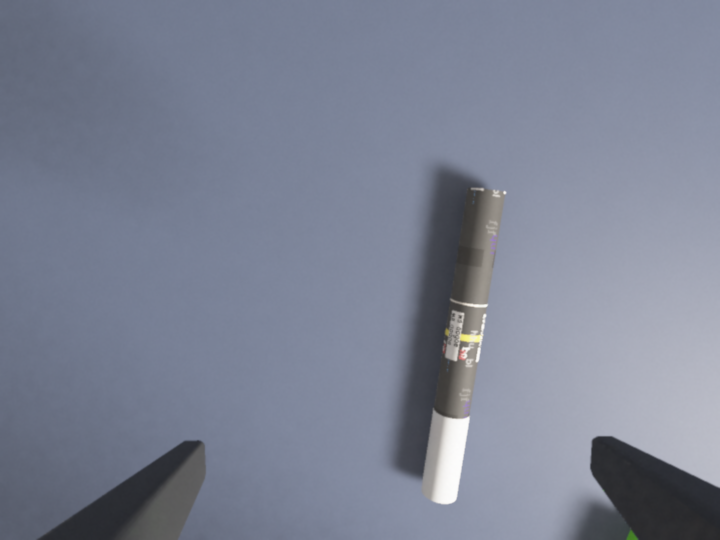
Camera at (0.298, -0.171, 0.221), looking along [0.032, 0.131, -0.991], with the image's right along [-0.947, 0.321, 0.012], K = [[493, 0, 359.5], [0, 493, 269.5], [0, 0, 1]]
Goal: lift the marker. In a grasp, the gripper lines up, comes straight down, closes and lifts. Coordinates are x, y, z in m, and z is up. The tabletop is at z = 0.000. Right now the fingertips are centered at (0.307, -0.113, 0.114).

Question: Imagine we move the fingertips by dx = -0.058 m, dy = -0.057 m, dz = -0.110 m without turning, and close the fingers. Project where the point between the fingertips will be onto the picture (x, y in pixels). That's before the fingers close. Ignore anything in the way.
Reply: (461, 169)

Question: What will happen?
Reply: The fingers miss it, and close on air.
